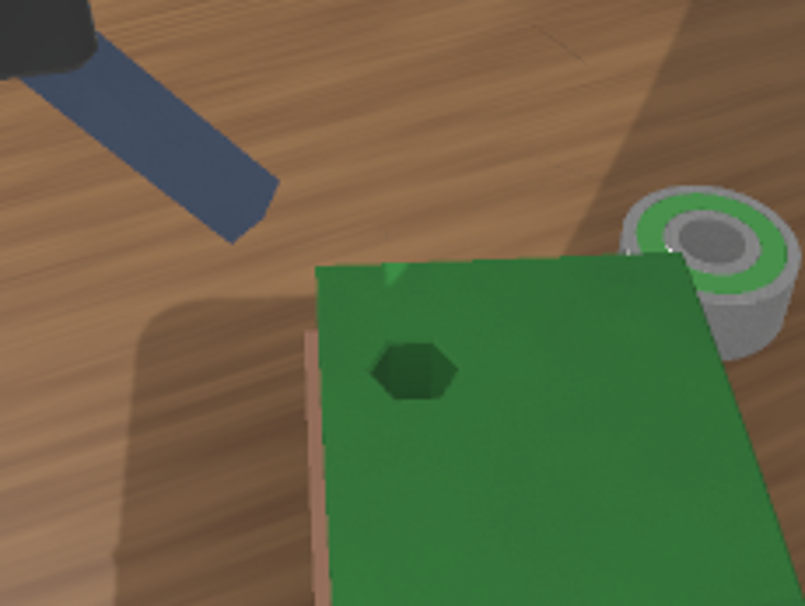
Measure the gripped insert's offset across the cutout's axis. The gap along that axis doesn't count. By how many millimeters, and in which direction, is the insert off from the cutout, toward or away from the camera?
11 mm away from the camera
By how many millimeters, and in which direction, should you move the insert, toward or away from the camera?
11 mm toward the camera
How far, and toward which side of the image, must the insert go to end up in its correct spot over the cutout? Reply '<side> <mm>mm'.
right 28mm
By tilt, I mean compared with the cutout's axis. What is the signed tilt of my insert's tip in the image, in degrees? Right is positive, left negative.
43°
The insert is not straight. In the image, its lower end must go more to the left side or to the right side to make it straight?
left
